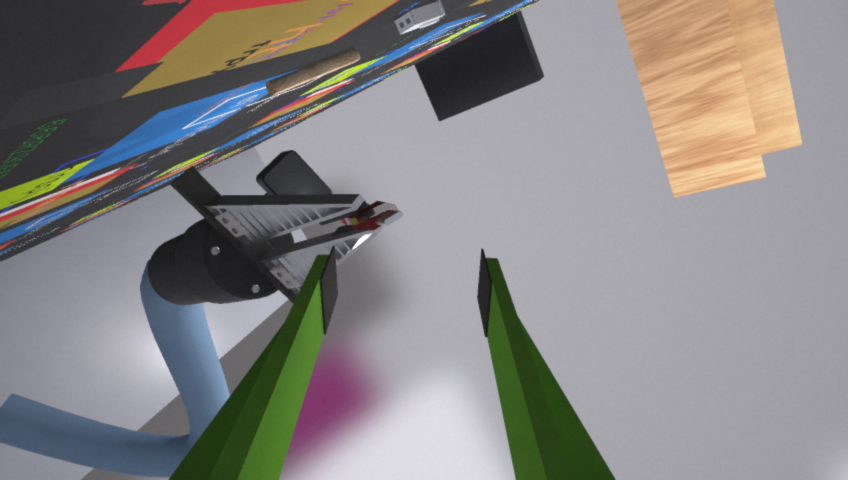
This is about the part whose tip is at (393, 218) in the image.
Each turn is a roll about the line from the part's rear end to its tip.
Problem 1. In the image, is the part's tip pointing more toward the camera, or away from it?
toward
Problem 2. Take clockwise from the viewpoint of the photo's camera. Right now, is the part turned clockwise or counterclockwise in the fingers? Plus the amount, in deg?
14° clockwise
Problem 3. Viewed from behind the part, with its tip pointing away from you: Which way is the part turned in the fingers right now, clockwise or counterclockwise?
counterclockwise
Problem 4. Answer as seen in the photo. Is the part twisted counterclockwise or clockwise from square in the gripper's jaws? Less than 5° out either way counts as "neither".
clockwise
